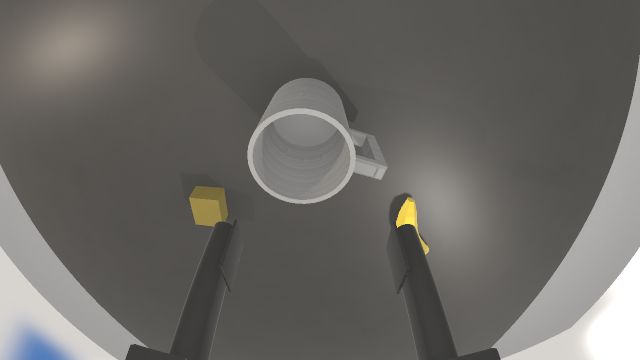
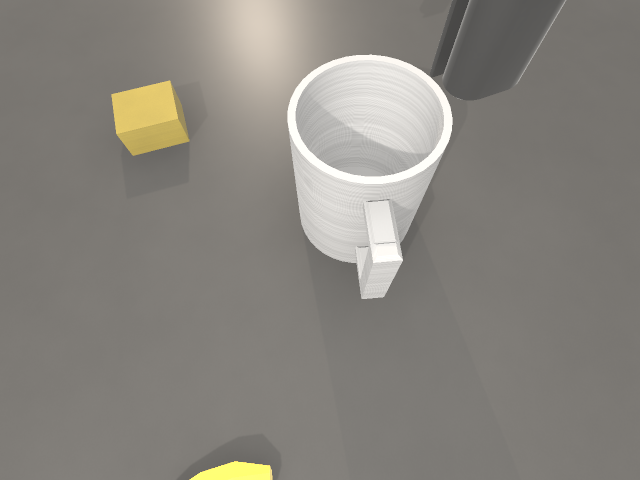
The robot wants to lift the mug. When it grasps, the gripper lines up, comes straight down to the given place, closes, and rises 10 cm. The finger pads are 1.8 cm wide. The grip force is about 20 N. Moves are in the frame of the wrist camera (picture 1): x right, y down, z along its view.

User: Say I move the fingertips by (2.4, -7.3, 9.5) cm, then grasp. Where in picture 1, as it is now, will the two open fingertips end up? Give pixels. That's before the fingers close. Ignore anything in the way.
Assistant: (304, 121) and (388, 123)

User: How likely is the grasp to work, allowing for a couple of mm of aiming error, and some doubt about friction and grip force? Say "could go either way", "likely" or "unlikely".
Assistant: likely

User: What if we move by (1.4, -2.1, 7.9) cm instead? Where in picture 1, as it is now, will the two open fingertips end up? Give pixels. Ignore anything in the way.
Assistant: (289, 185) and (381, 186)

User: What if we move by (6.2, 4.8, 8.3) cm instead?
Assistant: (350, 271) and (432, 267)
